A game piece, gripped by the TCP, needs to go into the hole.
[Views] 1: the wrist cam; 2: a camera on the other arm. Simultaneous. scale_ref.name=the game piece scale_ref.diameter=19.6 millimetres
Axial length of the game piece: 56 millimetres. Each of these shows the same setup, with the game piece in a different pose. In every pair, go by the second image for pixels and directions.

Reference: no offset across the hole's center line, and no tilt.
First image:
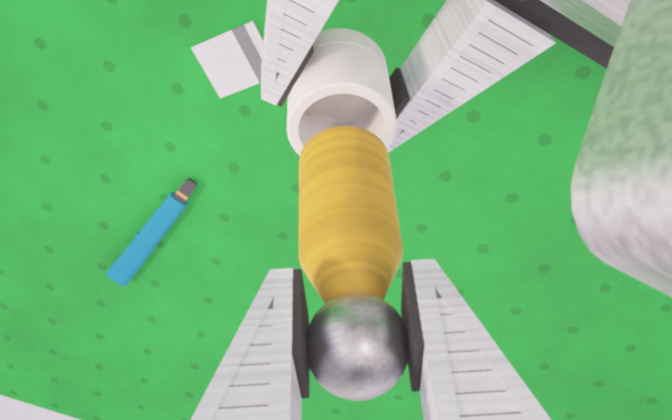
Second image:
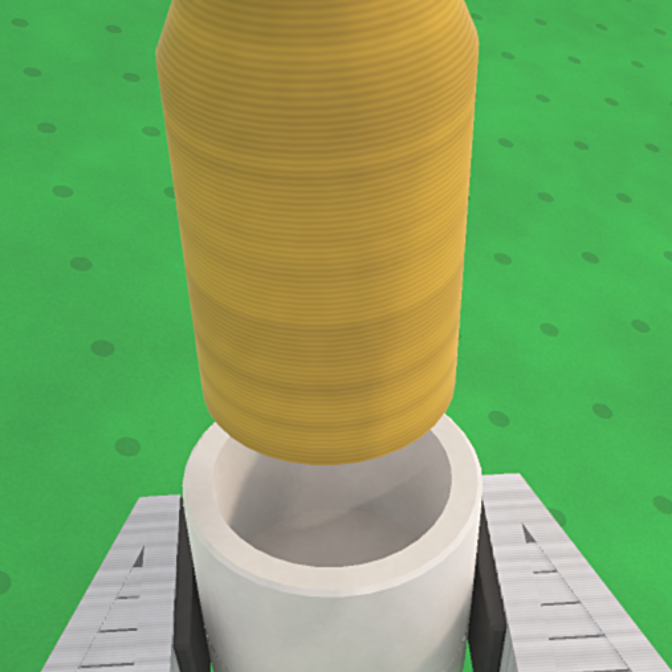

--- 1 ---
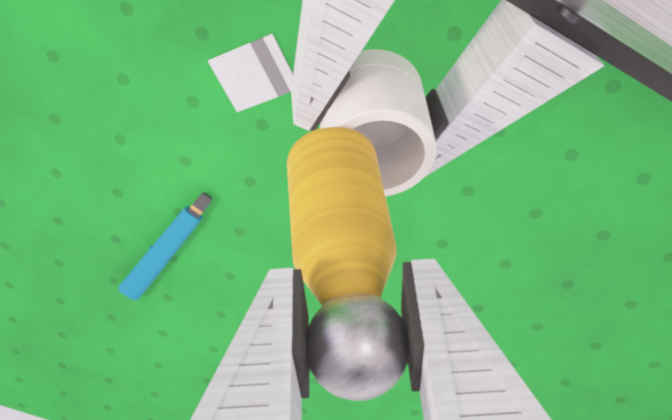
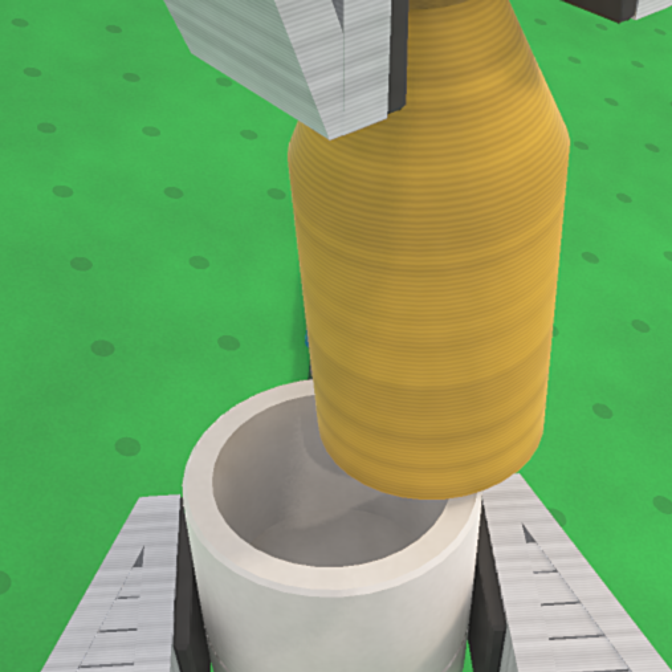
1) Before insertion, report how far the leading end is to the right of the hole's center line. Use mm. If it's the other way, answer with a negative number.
8.4
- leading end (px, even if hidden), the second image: (429, 418)
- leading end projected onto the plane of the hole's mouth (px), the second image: (429, 424)
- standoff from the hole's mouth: 0.7 mm

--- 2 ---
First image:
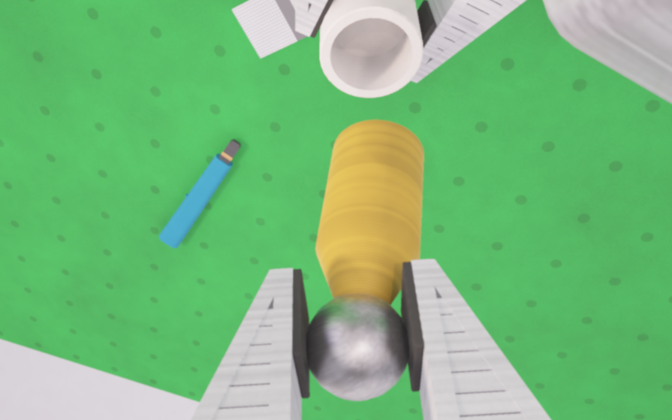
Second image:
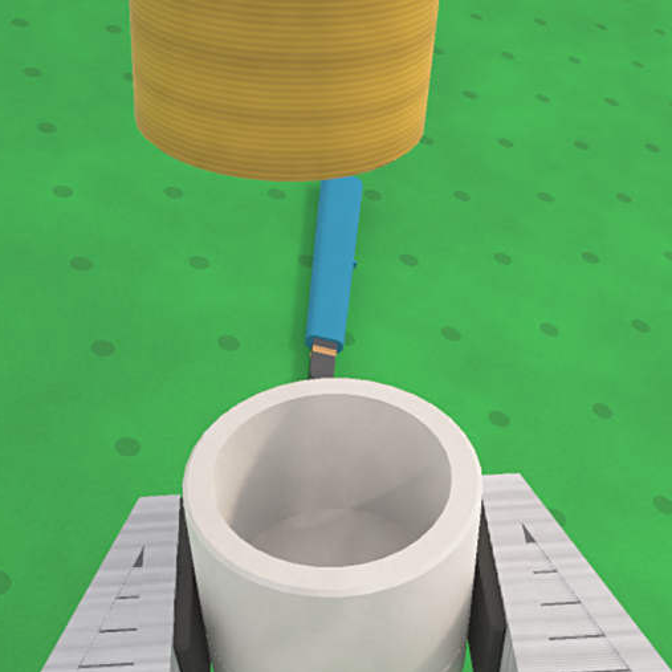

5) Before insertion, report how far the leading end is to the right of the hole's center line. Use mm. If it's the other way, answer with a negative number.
-2.6
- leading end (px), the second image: (279, 122)
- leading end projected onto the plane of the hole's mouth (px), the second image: (299, 441)
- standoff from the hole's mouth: 30.6 mm

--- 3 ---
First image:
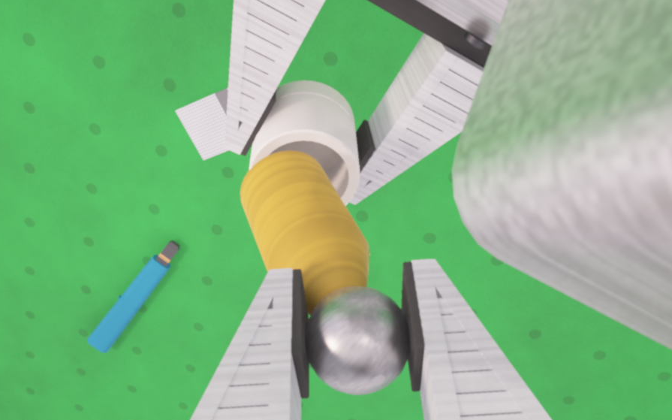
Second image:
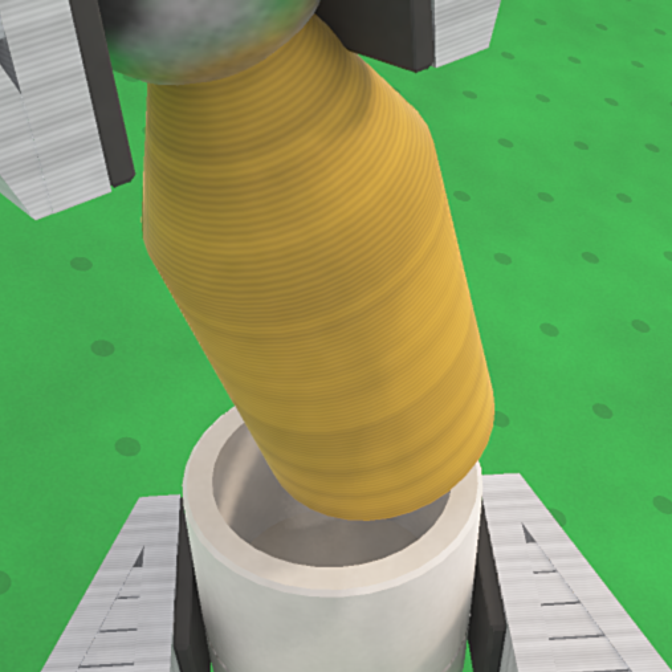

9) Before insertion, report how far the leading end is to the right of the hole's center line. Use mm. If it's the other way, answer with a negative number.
4.0
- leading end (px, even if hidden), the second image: (377, 420)
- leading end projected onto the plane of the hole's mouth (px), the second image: (377, 451)
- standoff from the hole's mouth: 3.6 mm
